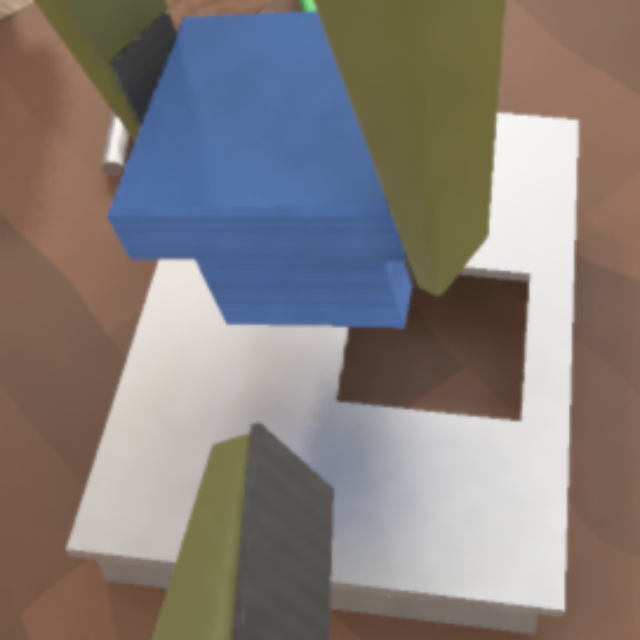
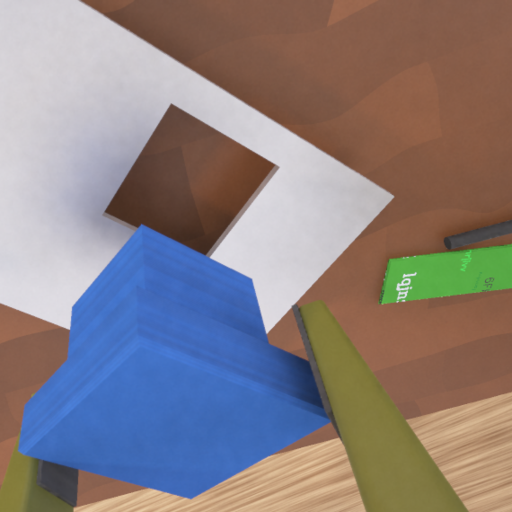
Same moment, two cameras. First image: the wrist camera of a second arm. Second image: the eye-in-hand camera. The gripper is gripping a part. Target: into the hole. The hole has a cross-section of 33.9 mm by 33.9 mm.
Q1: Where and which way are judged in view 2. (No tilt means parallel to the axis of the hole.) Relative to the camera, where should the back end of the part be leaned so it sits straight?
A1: Toward the camera
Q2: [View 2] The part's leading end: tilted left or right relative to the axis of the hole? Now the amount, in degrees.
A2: 6.6° right
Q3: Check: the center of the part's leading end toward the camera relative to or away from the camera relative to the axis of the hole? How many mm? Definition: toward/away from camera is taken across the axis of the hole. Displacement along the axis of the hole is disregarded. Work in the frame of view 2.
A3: 12.9 mm away
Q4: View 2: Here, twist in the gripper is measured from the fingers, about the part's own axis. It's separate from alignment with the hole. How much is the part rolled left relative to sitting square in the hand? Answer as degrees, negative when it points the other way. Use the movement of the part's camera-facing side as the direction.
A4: 28.7
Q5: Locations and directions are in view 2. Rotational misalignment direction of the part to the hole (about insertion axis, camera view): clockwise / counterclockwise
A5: clockwise
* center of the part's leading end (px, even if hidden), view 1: (331, 256)
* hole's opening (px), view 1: (436, 334)
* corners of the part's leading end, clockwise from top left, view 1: (271, 194), (422, 192), (399, 325), (236, 322)
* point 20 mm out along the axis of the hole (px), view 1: (439, 268)
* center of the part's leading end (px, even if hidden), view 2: (159, 289)
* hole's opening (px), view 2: (189, 191)
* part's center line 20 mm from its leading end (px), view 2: (164, 355)
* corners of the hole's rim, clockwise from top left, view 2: (171, 103), (280, 167), (204, 264), (101, 215)
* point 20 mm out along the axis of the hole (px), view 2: (205, 229)
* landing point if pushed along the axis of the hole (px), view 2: (149, 247)
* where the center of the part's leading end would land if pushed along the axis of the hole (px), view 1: (335, 322)
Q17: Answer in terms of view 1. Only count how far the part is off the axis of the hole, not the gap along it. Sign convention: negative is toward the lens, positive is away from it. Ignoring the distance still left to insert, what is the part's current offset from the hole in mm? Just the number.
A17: 2.7
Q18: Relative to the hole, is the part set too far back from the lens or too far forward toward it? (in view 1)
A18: Too far back from the lens, 2.7 mm.
